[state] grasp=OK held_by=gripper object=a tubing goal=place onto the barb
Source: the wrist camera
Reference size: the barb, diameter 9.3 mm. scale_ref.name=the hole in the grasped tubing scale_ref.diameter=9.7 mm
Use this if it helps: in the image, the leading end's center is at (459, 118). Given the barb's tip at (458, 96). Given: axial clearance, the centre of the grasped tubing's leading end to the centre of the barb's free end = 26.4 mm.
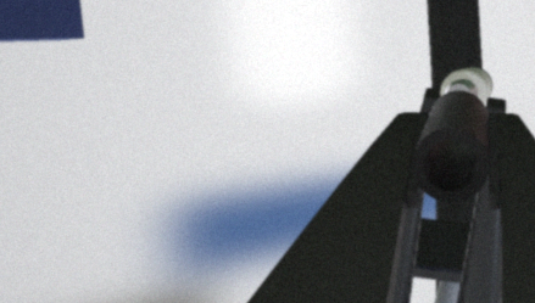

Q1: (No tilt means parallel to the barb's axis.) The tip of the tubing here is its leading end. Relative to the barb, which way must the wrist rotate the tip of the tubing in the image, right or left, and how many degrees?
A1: Right, 2 degrees
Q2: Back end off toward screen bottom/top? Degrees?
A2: Toward screen bottom, 8°
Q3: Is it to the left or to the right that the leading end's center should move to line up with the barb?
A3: Left
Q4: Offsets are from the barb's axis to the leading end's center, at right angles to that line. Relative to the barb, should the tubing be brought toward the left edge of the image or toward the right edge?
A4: It should be brought toward the left edge.
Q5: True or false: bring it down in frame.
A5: False
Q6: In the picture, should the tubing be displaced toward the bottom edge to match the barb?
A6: No
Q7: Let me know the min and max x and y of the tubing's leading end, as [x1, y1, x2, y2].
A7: [430, 90, 488, 146]
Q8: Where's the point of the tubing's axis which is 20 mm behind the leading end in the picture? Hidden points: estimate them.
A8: (455, 142)
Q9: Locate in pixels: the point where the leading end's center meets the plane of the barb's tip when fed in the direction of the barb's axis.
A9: (467, 109)
